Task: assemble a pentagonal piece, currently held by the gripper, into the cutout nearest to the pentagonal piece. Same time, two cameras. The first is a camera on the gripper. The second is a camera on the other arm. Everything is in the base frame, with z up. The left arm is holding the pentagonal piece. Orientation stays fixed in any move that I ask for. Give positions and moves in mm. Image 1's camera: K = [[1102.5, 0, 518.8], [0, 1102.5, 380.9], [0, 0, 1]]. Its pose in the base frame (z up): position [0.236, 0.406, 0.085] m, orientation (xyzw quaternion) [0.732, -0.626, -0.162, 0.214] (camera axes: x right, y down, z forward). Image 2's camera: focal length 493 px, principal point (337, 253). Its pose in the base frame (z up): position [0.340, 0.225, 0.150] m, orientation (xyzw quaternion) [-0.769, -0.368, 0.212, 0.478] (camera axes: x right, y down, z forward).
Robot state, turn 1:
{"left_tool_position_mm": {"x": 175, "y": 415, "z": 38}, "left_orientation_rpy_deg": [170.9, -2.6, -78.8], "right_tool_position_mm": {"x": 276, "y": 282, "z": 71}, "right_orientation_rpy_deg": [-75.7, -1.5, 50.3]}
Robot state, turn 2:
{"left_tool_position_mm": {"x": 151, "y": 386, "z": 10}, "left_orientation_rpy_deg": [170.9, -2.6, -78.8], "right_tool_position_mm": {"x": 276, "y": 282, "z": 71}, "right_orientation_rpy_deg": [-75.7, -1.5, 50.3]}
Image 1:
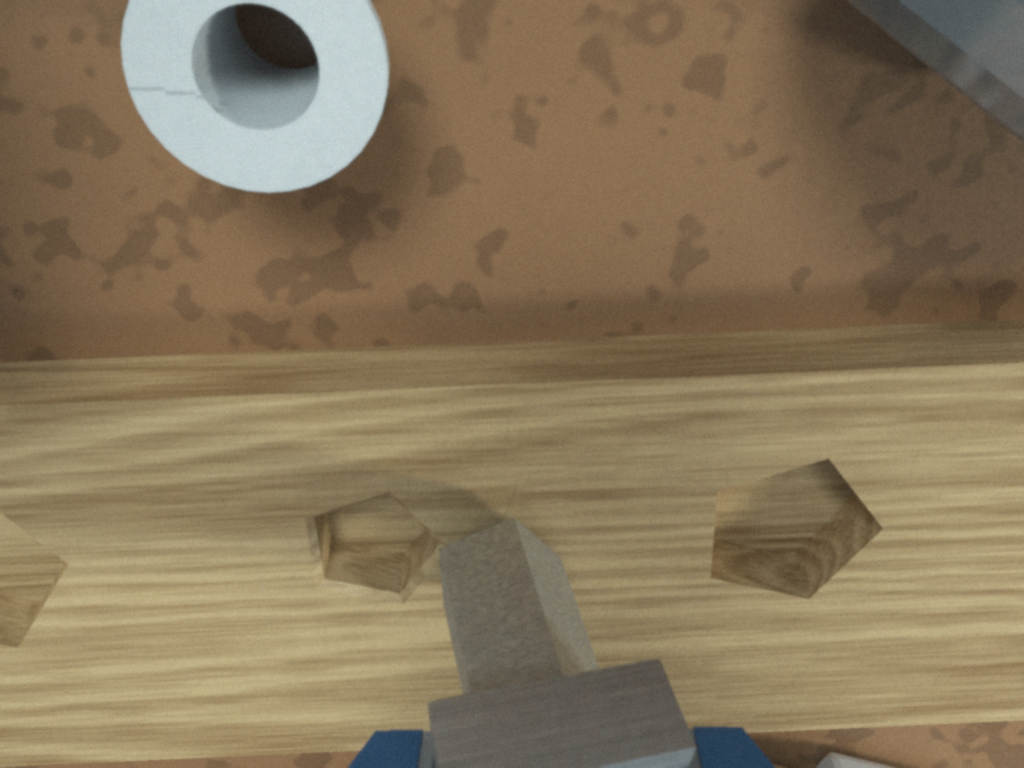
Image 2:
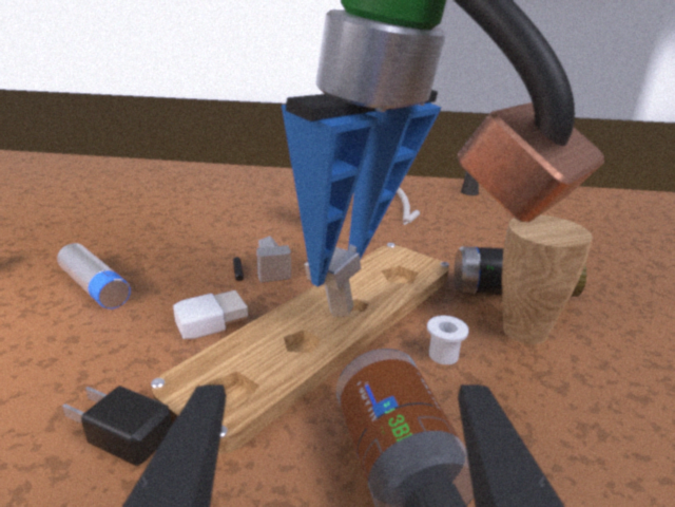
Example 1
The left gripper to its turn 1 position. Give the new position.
{"x": 175, "y": 415, "z": 38}
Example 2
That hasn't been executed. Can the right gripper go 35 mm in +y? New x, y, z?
{"x": 276, "y": 317, "z": 71}
